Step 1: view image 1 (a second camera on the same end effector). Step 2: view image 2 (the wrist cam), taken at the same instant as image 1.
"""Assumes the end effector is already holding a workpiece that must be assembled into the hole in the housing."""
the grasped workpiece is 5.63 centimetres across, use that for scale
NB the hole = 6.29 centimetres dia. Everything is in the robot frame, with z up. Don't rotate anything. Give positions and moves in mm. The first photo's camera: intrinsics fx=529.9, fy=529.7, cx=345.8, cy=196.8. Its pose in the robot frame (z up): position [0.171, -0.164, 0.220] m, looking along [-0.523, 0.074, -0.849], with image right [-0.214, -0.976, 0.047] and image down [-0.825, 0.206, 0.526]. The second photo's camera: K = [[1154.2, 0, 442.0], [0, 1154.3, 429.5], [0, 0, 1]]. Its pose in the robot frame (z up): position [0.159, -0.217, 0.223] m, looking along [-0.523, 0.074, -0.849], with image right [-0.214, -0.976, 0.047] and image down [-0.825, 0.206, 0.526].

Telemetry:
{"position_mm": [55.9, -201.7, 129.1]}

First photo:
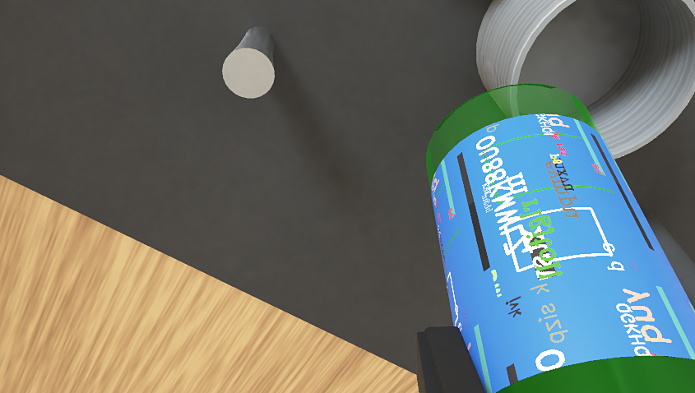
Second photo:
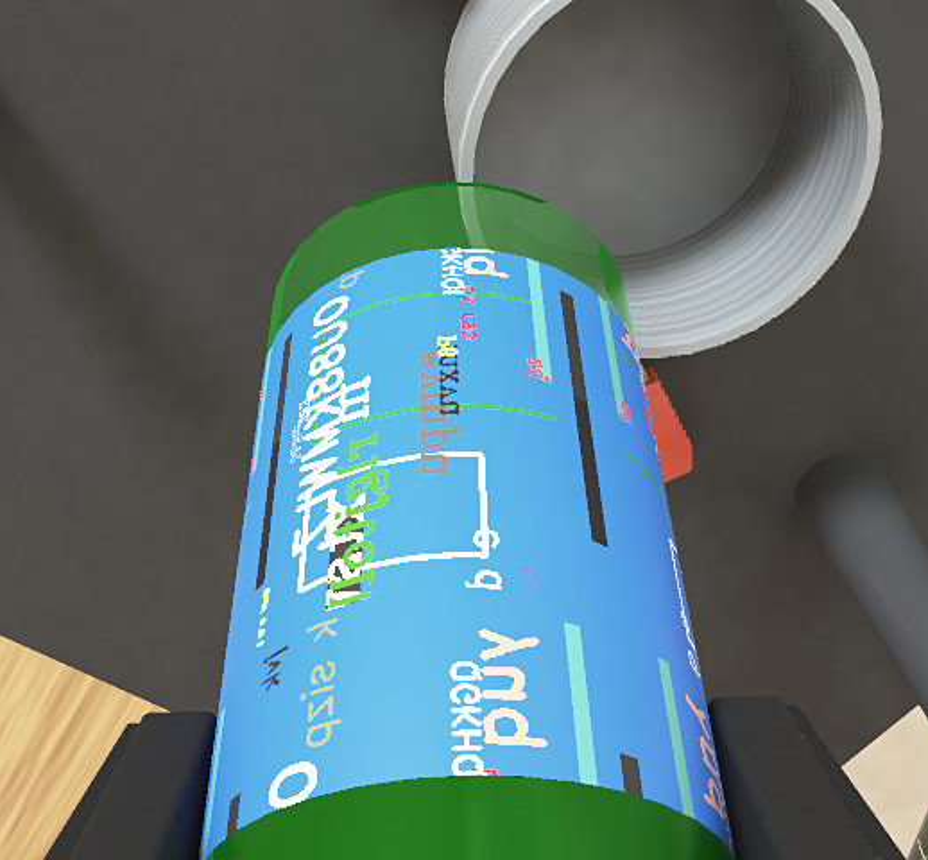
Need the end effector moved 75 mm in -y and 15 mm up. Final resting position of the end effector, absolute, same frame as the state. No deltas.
[55.9, -276.7, 144.1]

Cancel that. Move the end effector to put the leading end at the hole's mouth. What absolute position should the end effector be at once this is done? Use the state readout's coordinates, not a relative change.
[68.4, -240.7, 118.4]
